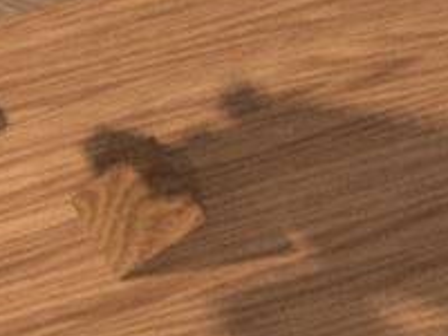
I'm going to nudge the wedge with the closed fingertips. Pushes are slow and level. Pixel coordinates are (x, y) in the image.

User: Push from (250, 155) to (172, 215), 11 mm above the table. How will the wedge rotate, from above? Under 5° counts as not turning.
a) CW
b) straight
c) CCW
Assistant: a
